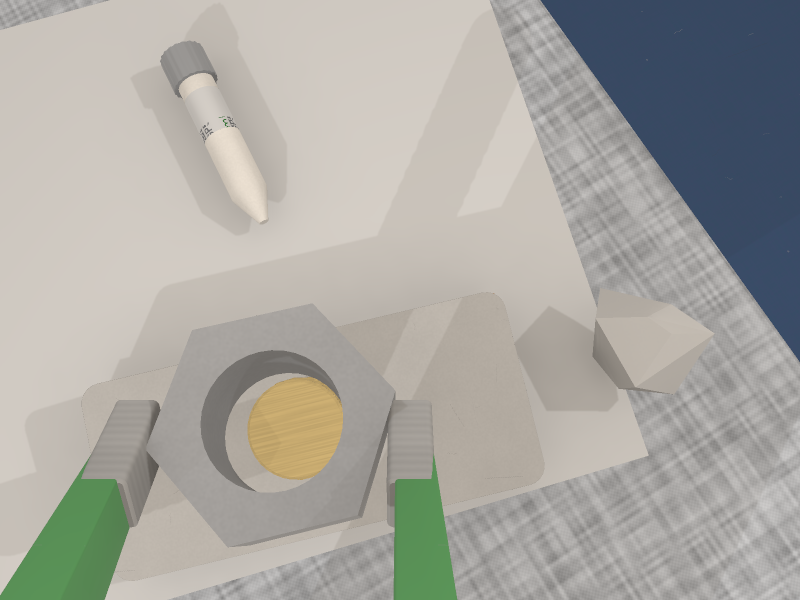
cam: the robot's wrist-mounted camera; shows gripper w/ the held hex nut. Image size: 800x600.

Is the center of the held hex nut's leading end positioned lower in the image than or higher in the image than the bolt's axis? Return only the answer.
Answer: higher
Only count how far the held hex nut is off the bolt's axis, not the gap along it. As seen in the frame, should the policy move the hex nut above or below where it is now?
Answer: Below
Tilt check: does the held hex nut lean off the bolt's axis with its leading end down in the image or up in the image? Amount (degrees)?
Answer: down, 11.8°
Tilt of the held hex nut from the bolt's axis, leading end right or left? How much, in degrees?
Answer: left, 0.7°
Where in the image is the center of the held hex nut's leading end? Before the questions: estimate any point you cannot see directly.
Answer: (287, 434)
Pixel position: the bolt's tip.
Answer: (296, 429)
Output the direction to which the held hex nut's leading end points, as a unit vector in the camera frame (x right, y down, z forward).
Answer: [-0.01, 0.29, 0.96]
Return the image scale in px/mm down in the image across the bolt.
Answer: 4.4
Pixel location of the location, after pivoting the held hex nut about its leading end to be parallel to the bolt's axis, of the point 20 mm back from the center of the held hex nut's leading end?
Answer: (270, 443)
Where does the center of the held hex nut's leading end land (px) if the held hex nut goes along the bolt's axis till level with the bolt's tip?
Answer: (302, 425)
